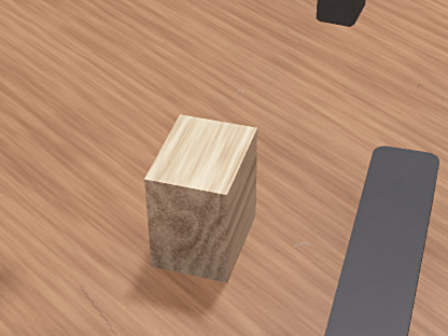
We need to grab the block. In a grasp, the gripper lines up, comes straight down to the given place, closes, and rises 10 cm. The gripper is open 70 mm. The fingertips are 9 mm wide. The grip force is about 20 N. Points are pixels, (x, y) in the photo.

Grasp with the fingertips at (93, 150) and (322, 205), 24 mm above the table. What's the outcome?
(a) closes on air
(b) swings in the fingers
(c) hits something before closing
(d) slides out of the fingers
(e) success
e
